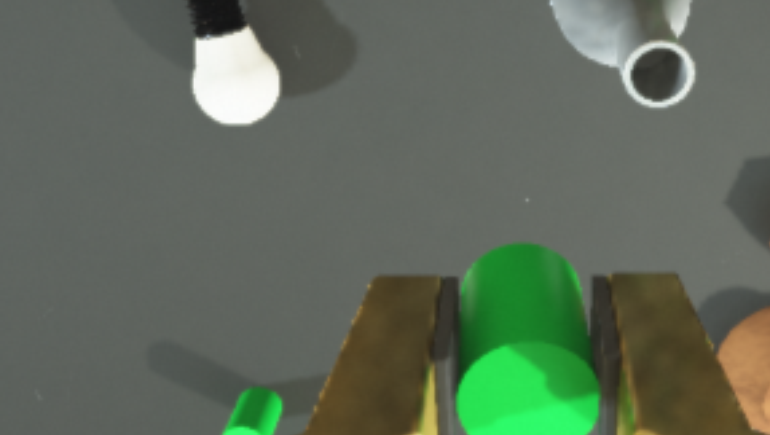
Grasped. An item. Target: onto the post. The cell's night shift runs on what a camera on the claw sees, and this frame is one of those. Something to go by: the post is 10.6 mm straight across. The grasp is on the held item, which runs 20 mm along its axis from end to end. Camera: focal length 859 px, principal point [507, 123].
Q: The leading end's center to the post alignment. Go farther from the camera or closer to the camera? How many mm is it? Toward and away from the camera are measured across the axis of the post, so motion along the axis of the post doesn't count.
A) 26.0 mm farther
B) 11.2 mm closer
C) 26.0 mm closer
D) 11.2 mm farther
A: B
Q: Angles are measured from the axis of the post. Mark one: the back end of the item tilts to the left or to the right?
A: right
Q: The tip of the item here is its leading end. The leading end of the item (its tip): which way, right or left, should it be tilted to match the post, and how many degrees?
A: Right, 2°
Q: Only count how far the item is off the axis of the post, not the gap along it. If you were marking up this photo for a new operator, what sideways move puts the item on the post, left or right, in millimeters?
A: Right, 23.9 mm
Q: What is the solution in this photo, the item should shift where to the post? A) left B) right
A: B
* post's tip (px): [659, 74]
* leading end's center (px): [520, 293]
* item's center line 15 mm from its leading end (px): [526, 373]
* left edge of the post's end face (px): [624, 82]
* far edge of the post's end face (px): [664, 106]
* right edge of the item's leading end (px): [578, 281]
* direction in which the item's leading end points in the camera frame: [-0.03, -0.36, 0.93]
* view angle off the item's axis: 33°
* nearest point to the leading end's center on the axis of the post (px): [706, 171]
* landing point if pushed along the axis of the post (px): [520, 172]
